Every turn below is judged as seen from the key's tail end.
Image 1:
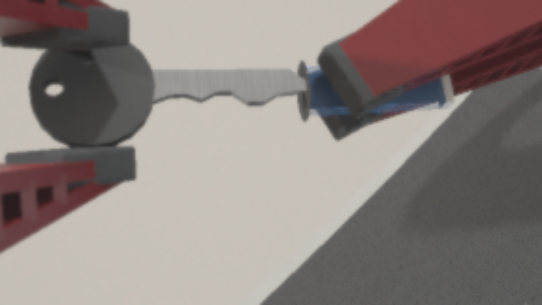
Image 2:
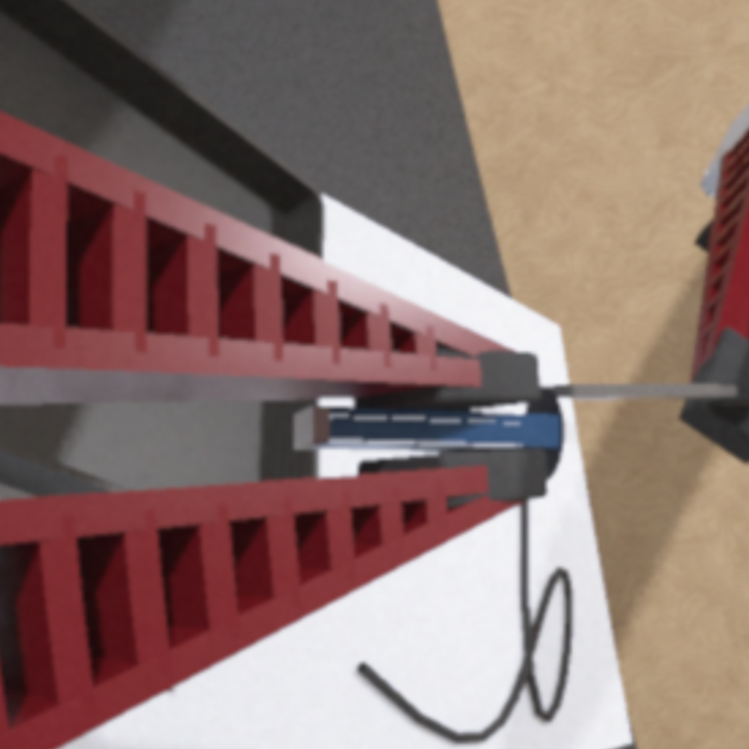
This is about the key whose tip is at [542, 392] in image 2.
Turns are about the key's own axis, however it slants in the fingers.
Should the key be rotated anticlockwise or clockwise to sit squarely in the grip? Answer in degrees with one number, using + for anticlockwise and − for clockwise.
-24
